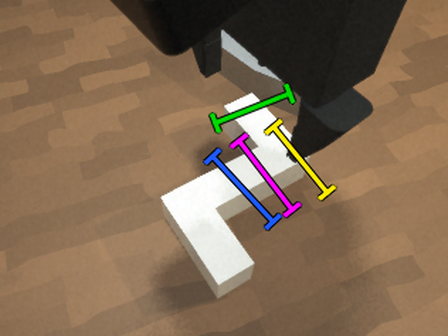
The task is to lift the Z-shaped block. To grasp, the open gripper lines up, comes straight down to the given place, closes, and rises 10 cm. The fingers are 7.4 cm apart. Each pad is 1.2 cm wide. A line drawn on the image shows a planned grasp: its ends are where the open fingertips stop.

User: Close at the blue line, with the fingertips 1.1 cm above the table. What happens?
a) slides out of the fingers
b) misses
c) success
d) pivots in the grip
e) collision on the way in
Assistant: c
